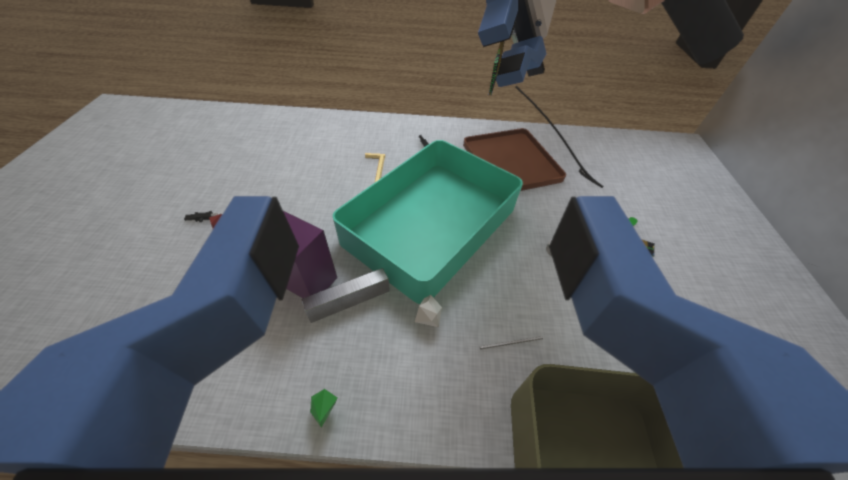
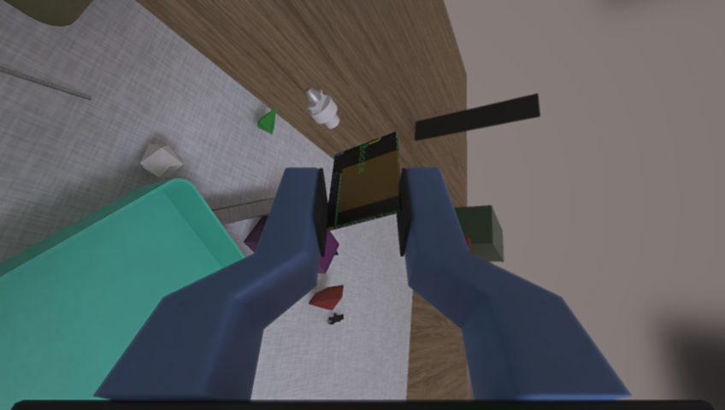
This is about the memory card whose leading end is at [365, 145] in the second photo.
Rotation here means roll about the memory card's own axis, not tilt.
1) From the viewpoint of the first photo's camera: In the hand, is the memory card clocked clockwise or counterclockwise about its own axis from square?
Clockwise

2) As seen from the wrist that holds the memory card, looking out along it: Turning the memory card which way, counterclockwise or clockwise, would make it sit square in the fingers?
Clockwise
